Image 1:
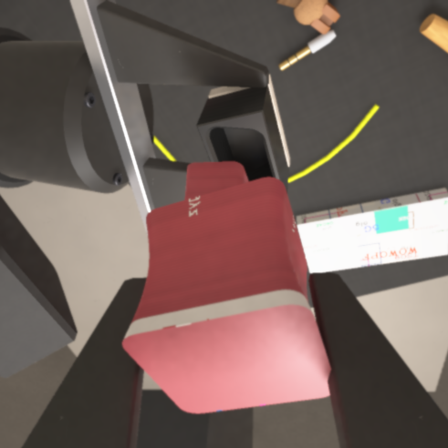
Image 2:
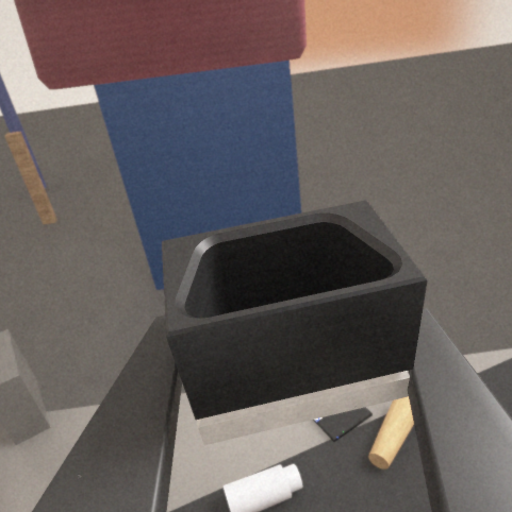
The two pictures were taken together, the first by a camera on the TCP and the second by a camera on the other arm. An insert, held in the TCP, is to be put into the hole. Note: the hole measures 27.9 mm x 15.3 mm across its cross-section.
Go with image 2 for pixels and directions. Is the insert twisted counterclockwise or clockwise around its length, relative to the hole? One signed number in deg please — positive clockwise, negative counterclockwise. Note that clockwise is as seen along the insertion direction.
-1
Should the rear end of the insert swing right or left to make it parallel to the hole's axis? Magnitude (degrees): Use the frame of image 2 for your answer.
Left, 2°
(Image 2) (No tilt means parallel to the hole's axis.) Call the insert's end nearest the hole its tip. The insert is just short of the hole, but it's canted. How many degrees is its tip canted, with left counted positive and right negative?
+2°
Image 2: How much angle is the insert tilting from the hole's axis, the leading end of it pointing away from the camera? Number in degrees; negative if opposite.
-10
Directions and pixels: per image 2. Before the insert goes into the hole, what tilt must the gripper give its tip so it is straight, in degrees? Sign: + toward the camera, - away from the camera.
-10°
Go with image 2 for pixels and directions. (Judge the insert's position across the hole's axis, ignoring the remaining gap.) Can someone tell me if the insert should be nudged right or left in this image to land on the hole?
It should be nudged right.
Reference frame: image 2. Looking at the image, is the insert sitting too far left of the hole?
Yes
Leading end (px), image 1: x=227, y=195
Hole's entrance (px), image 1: x=243, y=165
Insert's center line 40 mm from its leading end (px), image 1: x=234, y=337
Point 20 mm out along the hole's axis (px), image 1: x=234, y=207
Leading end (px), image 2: x=177, y=68
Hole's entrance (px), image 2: x=281, y=256
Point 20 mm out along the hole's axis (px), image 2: x=266, y=115
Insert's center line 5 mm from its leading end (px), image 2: x=167, y=13
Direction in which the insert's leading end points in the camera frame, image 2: [0.10, 0.87, 0.48]
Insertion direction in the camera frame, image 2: [0.11, 0.77, 0.63]
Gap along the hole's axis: 26 mm
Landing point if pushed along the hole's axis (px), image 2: x=218, y=262
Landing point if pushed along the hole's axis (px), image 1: x=241, y=140
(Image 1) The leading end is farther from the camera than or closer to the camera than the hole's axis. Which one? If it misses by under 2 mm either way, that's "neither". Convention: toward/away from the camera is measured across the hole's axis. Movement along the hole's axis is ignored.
Closer
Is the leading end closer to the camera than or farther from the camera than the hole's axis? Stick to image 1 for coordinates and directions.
Closer
